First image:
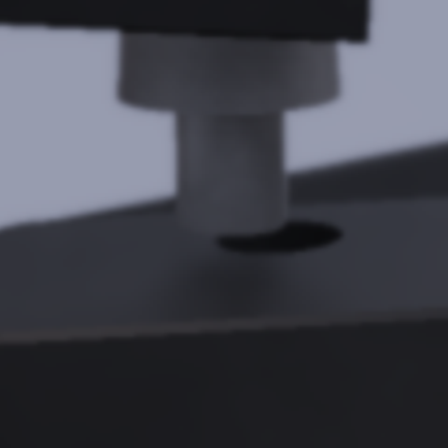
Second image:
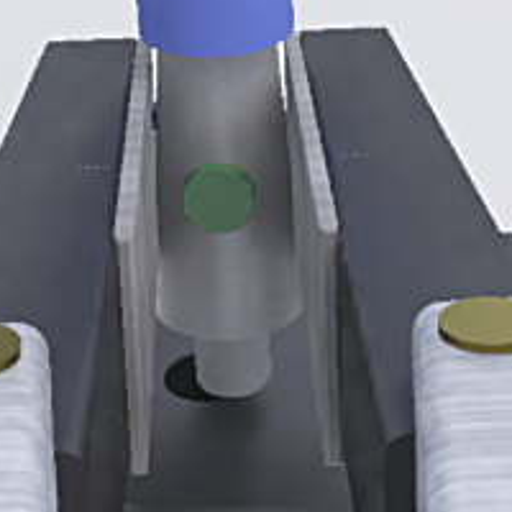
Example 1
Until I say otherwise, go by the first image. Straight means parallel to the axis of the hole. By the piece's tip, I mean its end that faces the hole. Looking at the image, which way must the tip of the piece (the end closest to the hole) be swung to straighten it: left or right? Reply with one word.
right
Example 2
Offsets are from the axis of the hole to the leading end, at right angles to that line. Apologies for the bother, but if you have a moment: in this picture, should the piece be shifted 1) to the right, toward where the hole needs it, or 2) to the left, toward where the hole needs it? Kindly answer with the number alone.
1
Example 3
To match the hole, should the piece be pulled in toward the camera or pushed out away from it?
Pushed out
